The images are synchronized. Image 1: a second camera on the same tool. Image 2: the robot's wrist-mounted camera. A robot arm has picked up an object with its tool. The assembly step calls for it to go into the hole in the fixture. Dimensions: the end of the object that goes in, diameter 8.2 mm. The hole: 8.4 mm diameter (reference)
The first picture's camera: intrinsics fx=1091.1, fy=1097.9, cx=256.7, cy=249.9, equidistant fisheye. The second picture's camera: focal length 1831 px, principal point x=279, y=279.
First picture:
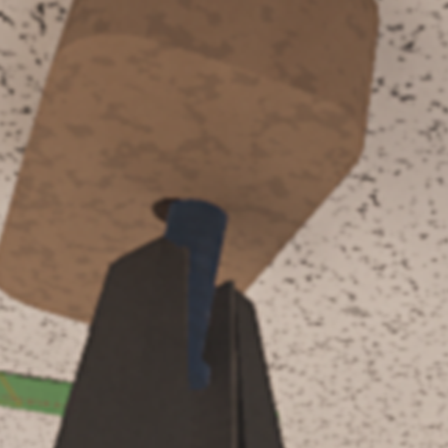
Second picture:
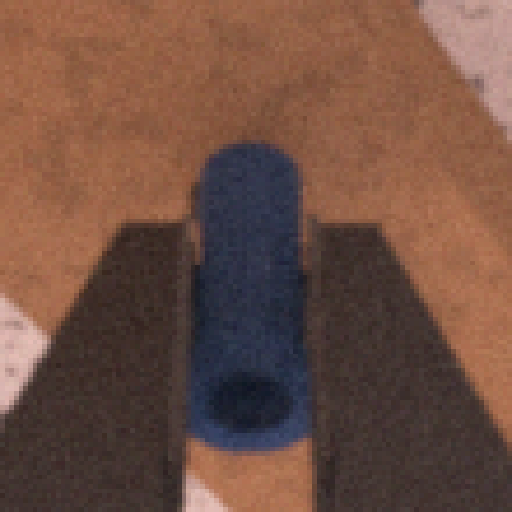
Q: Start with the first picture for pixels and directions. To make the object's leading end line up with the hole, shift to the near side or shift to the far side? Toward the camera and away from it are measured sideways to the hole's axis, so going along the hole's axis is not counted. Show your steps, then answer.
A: The first picture: tip at x=198, y=214, hole at x=181, y=213
The second picture: tip at x=250, y=180, hole at x=239, y=202
Let g be the gap along the axis, d the offset away from the first picture's camera, and s the offset to the right in the first picture
s ≈ 2.4 mm
In the first picture it looks -0.5 mm out along the axis: 0.88 g + 0.48 d = -0.5
In the second picture it looks 0.8 mm across the axis (right is positive): 0.69 d + 0.72 s = 0.8
Solving: g = 0.2 mm, d = -1.3 mm
Answer: Far side

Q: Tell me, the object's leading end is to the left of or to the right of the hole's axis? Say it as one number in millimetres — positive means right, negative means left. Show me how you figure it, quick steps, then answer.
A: Tip at x=198, y=214, hole at x=181, y=213
Gap along the axis ≈ 0.2 mm
Pushed straight in, it lands at x=199, y=213
Its miss has a component of 17.4 px right
Scale that way ≈ 7.31 px/mm
Offset = 17.4 / 7.31 = 2.4 mm
Answer: 2.4
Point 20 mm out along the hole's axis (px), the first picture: x=152, y=347
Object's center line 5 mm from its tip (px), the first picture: x=192, y=246
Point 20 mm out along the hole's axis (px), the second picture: x=237, y=384
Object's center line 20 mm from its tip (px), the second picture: x=249, y=362
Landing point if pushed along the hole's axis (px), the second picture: x=250, y=179

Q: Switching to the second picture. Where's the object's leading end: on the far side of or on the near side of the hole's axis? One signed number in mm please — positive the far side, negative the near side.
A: -2.5

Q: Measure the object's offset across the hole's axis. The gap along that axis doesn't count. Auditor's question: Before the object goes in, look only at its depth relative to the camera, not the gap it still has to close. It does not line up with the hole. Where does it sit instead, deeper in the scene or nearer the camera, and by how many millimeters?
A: Nearer the camera, 2.5 mm

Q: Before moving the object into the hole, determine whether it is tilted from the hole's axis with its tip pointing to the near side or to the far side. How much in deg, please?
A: 0°
